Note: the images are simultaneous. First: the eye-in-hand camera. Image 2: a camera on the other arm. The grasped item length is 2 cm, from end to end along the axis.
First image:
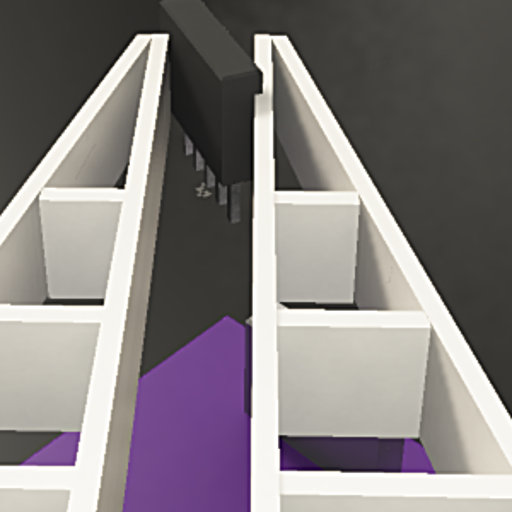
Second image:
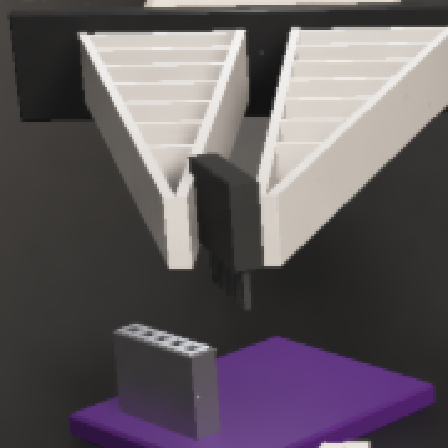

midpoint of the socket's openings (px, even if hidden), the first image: x=324, y=350
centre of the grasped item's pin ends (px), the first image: x=210, y=184
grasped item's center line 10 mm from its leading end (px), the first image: x=209, y=109
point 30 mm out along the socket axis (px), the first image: x=337, y=114
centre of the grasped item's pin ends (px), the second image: x=231, y=294
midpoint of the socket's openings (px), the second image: x=162, y=338
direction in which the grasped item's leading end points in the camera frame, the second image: [0.02, 0.91, 0.41]
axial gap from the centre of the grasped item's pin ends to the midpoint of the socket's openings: 11.7 mm
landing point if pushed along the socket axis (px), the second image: x=236, y=367
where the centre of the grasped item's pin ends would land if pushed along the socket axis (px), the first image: x=211, y=264
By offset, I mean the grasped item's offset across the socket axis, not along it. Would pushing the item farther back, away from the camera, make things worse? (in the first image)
Yes
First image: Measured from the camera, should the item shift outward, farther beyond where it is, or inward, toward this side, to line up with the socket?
Inward
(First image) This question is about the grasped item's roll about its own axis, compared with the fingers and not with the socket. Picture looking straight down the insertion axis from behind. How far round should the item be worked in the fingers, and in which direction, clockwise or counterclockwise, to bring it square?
24° clockwise
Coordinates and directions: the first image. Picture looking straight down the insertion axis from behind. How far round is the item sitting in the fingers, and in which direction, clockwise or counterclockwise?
24° counterclockwise
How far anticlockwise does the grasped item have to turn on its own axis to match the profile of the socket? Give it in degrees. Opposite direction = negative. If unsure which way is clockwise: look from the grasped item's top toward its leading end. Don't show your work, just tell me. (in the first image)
24
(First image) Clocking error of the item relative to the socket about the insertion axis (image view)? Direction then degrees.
CW 24 deg
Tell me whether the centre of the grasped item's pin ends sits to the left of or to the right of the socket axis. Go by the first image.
left
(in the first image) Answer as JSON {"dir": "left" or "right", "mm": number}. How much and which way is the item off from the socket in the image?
{"dir": "left", "mm": 13.0}
